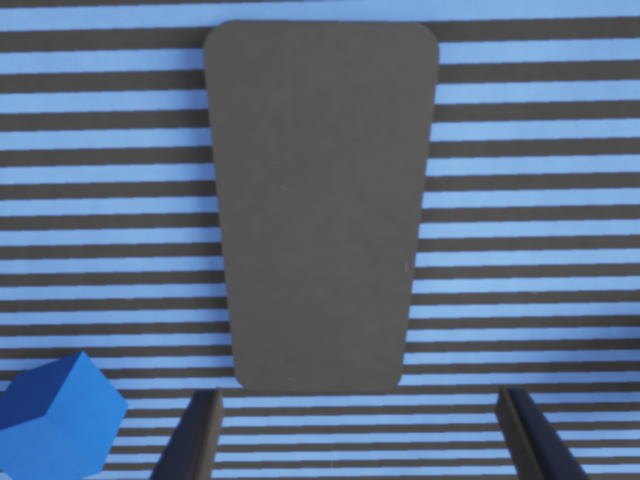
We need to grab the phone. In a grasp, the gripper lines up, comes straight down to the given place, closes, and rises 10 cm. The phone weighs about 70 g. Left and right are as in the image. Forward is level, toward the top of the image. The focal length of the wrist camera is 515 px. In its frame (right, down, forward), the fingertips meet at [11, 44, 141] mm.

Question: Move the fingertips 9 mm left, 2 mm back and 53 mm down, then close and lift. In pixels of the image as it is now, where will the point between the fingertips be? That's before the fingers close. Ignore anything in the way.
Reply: [325, 293]

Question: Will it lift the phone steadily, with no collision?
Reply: No

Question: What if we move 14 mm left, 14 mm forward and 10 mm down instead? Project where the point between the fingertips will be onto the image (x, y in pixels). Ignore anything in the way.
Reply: [308, 335]

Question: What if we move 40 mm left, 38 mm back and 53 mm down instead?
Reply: [248, 365]

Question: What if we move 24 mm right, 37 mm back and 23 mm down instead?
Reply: [420, 423]
